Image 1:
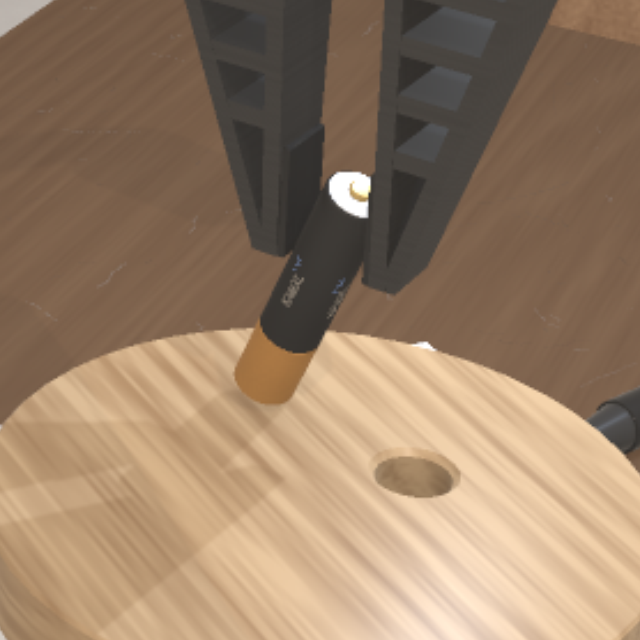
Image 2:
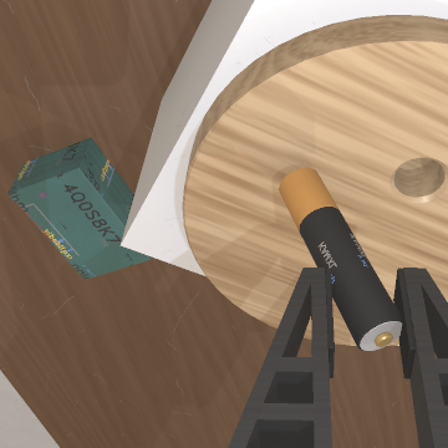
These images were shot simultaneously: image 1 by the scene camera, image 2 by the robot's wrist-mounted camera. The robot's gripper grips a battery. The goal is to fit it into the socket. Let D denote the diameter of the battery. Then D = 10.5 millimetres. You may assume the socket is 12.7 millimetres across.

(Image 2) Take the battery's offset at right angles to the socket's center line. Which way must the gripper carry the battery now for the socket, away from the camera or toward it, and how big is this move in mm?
Away from the camera, 8 mm.

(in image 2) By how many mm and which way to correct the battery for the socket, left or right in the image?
29 mm right

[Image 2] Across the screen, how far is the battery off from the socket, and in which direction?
29 mm to the left

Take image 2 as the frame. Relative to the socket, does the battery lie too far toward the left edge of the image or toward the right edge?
It lies too far toward the left edge.

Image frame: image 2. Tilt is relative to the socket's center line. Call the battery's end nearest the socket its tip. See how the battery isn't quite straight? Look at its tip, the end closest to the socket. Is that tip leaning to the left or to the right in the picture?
Left

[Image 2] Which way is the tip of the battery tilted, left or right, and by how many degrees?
Left, 19 degrees

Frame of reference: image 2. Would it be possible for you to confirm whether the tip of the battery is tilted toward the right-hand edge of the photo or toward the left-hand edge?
It is tilted toward the left-hand edge.

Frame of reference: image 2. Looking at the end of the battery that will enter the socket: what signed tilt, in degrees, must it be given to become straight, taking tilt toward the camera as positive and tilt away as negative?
-11°
